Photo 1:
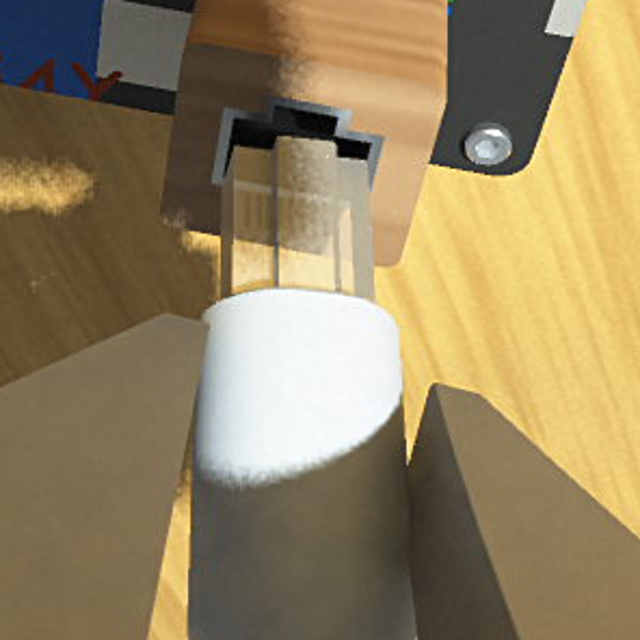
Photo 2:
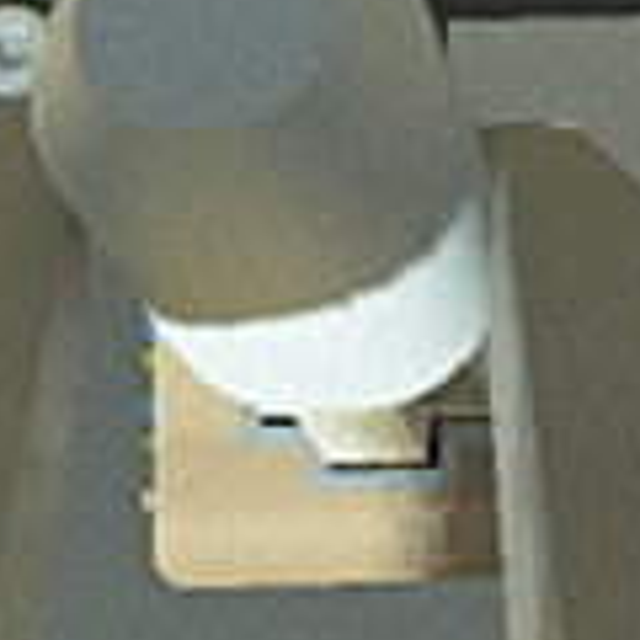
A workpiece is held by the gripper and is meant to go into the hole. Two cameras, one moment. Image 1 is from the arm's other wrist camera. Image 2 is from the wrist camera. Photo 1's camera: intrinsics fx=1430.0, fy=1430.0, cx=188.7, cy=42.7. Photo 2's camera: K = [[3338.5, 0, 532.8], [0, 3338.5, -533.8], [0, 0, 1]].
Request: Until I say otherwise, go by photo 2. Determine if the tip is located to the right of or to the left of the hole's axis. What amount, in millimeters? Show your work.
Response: Tip at [383, 349], hole at [381, 349]
Gap along the axis ≈ 1.7 mm
Pushed straight in, it lands at [383, 350]
Its miss has a component of 1.5 px to the right
Scale that way ≈ 20.01 px/mm
Offset = 1.5 / 20.01 = 0.1 mm
So: right, 0.1 mm
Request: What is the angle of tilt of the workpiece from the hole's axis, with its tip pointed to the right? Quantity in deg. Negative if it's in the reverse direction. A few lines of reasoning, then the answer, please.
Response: Tip at [383, 349]
30 mm back along its center line: [273, 149]
If it were straight, that would be at [378, 321]
The difference has a component of 108.7 px to the left
At about 24.21 px/mm, that's 108.7 / 24.21 = 4.5 mm
Its rear end leans asin(4.5 / 30) = 9° that way, so its tip points to the right
So: 9
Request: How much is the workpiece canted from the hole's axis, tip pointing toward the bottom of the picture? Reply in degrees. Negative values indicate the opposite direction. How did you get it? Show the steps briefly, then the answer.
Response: Tip at [383, 349]
30 mm back along its center line: [273, 149]
If it were straight, that would be at [378, 321]
The difference has a component of 173.6 px toward the top of the picture
At about 24.75 px/mm, that's 173.6 / 24.75 = 7.0 mm
Its rear end leans asin(7.0 / 30) = 13° that way, so its tip points toward the bottom of the picture
So: 13
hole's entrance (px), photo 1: [295, 160]
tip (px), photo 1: [293, 172]
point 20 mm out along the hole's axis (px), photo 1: [272, 329]
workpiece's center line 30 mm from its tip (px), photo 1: [299, 510]
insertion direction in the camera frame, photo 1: [0.15, -0.59, 0.79]
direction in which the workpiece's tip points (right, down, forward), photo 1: [0.03, -0.78, 0.63]
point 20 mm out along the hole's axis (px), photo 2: [378, 332]
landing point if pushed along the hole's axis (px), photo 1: [295, 159]
